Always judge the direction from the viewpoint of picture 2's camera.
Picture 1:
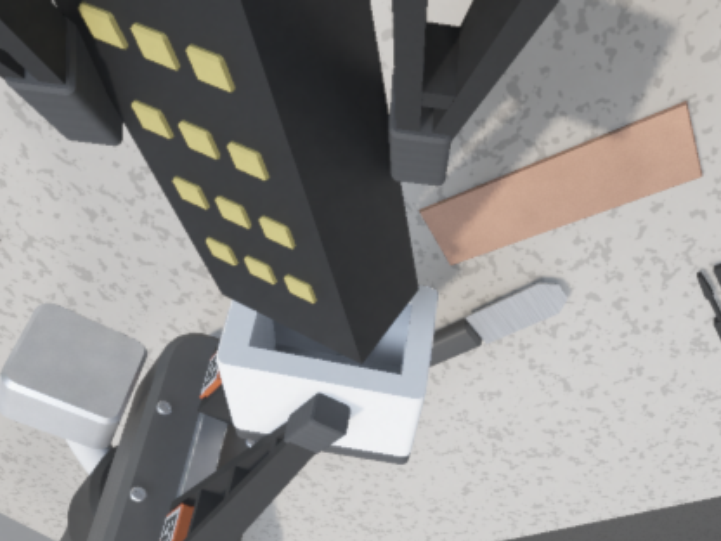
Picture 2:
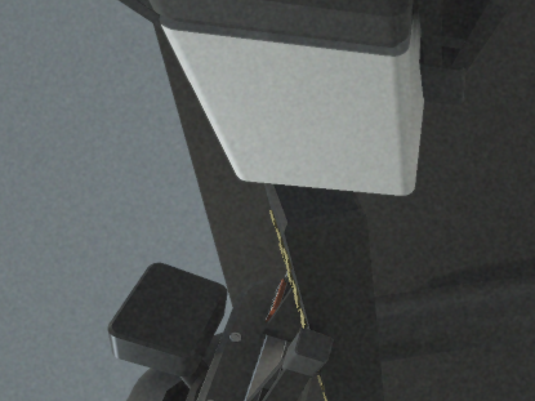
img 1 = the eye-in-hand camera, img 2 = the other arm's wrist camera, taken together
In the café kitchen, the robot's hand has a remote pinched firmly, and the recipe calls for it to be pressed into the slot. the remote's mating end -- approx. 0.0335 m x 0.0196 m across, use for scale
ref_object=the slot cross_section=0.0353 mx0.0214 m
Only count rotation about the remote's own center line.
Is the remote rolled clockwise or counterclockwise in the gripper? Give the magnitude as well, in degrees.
Counterclockwise, 29°
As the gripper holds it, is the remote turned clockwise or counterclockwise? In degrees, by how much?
Counterclockwise, 29°
